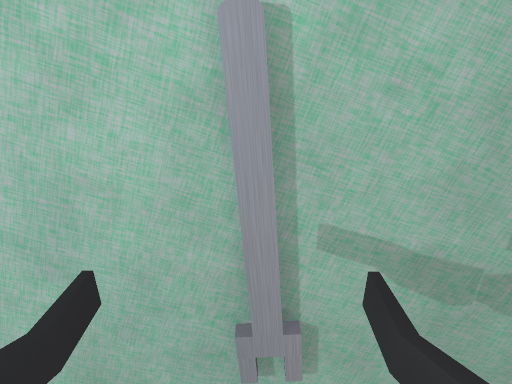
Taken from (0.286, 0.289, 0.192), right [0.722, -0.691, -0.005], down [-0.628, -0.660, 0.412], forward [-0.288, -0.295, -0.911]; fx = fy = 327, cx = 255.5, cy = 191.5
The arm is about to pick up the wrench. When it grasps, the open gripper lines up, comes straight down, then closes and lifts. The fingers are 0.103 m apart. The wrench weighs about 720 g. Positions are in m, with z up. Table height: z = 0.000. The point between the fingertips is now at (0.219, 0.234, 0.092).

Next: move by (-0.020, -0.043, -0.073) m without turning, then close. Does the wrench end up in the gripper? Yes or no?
No

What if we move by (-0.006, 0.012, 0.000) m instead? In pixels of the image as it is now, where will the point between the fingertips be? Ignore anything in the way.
(198, 279)

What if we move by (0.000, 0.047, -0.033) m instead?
(159, 175)
